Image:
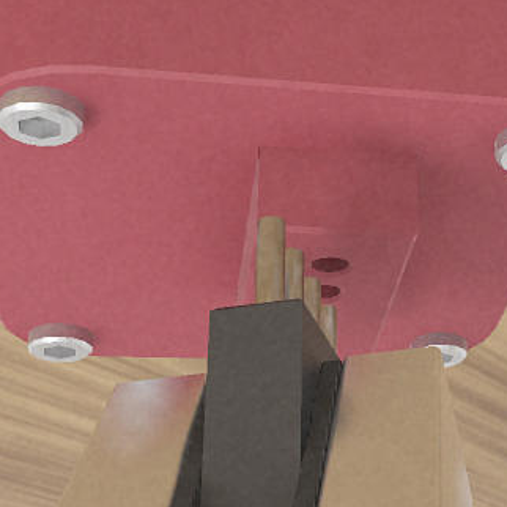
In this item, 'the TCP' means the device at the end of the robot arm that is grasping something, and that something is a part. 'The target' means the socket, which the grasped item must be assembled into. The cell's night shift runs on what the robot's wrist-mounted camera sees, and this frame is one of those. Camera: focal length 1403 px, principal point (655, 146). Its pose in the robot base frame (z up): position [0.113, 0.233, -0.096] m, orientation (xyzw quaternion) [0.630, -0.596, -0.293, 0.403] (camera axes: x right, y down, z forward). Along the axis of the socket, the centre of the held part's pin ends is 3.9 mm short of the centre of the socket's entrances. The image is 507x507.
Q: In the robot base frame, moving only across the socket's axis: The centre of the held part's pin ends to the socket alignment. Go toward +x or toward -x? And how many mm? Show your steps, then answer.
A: Move to the right ≈ 1.6 mm, along [-0.09, -1.00, 0.00]
Move away from the viewer ≈ 15.3 mm, along [-1.00, 0.09, 0.00]
x: 1.6 × -0.09 + 15.3 × -1.0 = -15.4 mm
Answer: -x, 15.4 mm
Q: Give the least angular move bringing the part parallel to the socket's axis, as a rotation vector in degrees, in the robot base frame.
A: [0, 0, 0]
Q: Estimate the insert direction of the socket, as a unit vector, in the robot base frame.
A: [0.00, 0.00, -1.00]
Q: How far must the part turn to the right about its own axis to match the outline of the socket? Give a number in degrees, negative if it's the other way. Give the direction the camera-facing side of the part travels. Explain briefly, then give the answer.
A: Across its leading end, its midline runs from (286, 270) to (313, 267)
Matched to the socket, that would run from (285, 268) to (313, 269)
So it's rolled about 20° to the left
Answer: 20
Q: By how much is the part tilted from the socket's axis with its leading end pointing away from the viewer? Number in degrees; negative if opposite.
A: 0
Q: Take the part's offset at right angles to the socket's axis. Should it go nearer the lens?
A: No
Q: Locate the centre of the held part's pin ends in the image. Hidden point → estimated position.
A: (299, 268)
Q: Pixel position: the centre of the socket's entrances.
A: (319, 306)
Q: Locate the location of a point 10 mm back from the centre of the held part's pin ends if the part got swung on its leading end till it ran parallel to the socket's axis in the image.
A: (297, 395)
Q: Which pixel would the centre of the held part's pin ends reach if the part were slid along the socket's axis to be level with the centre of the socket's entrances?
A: (300, 222)
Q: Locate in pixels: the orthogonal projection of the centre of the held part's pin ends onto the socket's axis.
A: (318, 349)
